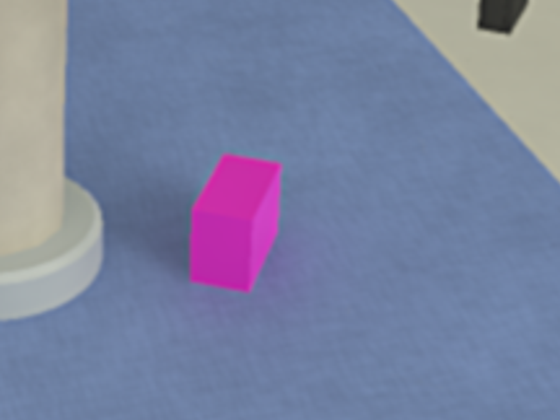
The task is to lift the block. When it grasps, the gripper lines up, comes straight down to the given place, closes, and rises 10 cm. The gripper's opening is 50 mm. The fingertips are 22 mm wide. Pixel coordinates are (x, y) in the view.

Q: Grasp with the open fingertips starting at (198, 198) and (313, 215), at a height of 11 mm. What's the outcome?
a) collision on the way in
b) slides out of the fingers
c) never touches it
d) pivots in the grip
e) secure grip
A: e
